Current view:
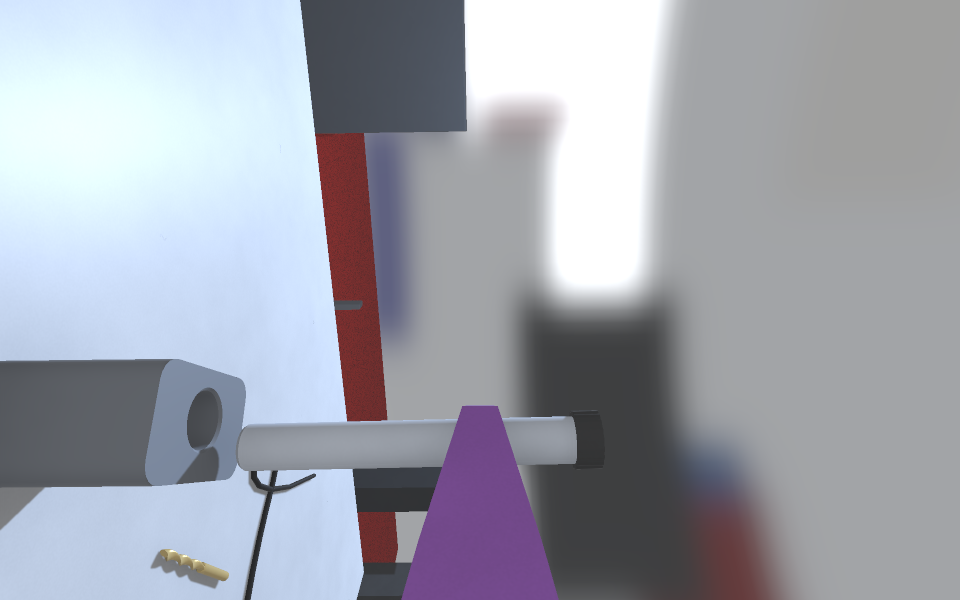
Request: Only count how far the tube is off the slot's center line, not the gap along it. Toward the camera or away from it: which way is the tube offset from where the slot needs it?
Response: Away
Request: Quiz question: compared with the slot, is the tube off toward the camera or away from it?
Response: Away from it
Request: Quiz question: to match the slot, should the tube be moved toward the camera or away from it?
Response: Toward it
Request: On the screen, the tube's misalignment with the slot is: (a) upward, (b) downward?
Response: (b) downward
